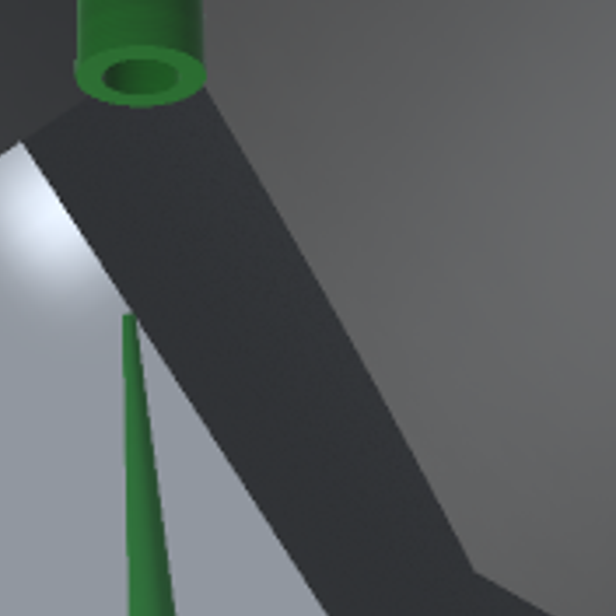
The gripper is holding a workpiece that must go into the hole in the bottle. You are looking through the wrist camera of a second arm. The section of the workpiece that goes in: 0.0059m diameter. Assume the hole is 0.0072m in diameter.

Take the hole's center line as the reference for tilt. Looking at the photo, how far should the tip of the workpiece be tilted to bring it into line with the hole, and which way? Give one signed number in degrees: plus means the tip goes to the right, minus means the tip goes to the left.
4°
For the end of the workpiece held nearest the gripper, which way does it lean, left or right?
right
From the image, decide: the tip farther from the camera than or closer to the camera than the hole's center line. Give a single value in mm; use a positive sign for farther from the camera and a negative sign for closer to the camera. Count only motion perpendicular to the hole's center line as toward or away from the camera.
-1
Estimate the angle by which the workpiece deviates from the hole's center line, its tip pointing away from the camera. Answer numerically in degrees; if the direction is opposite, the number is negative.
16
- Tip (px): [129, 316]
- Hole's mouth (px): [141, 77]
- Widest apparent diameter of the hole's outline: 78 px
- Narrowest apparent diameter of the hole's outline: 36 px
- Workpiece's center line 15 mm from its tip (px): [141, 480]
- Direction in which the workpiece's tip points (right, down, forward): [-0.06, -0.86, 0.50]
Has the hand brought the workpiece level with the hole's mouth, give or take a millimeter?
No
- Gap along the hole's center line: 23 mm
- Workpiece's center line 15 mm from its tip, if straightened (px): [129, 494]
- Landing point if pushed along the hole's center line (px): [128, 73]
